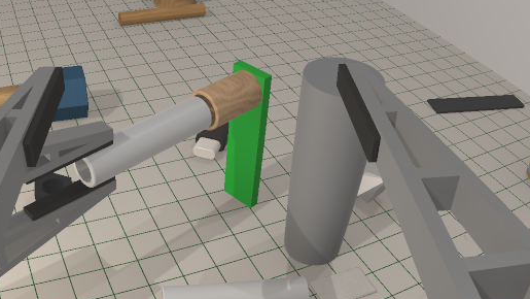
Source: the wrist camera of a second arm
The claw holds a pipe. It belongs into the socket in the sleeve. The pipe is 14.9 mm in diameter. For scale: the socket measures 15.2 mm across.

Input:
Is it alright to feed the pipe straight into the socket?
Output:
Yes. It's lined up and straight, so slide it straight in.

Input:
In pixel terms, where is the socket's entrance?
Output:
(203, 111)

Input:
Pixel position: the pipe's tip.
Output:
(199, 112)

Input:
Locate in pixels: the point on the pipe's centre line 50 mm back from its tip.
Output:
(104, 159)

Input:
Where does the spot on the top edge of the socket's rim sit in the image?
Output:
(195, 95)

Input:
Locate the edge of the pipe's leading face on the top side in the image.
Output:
(191, 97)

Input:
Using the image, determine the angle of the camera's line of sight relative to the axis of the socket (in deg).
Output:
53 degrees

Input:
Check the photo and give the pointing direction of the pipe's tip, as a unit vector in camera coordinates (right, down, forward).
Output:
[0.69, -0.31, 0.65]

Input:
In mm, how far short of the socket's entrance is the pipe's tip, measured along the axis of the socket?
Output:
2.1 mm

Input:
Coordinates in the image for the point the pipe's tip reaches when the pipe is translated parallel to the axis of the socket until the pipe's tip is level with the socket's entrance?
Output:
(202, 111)

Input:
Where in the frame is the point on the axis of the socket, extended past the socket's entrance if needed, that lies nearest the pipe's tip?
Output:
(199, 112)
